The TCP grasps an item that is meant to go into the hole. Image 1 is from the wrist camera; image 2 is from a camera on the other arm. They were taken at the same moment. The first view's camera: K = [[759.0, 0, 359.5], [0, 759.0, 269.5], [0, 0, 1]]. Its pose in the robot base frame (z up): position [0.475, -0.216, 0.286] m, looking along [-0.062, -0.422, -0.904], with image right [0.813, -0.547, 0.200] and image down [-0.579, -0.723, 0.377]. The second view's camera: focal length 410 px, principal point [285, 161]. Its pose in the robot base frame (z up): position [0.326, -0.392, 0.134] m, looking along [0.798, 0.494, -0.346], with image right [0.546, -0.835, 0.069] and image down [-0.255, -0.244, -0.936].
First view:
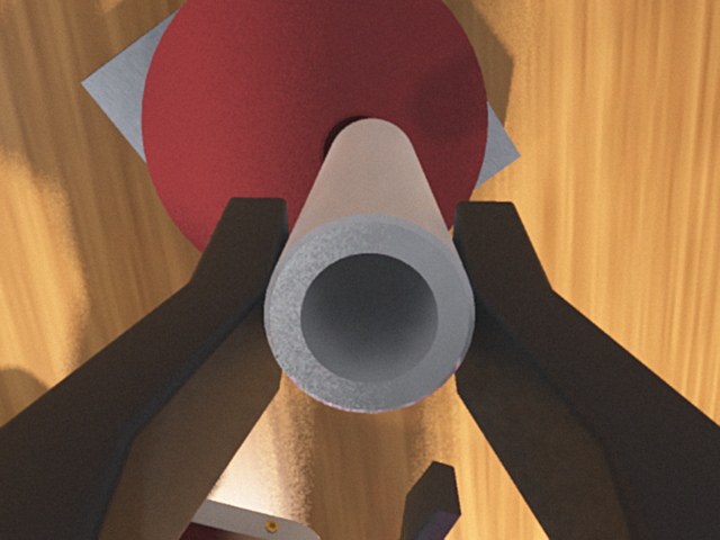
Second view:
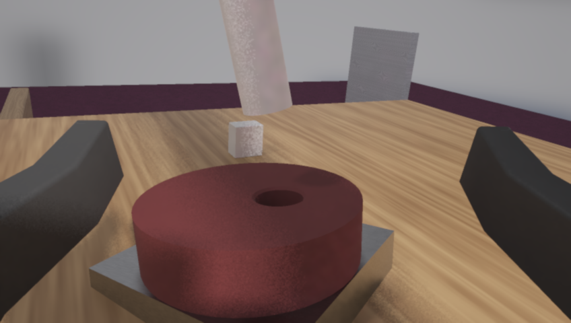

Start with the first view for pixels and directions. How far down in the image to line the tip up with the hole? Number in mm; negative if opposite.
3.9
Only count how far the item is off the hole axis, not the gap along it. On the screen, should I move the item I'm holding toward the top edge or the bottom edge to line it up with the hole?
bottom
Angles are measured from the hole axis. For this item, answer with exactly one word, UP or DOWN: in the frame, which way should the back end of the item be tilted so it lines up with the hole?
DOWN
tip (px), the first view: [371, 162]
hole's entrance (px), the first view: [360, 153]
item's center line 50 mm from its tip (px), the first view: [371, 195]
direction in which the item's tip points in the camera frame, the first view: [0.02, -0.27, 0.96]
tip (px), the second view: [267, 108]
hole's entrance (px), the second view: [279, 195]
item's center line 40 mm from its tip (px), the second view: [250, 20]
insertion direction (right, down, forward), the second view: [0.02, 0.96, 0.29]
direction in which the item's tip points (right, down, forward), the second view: [0.18, 0.93, 0.32]
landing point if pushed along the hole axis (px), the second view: [270, 194]
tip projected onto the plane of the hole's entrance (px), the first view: [351, 141]
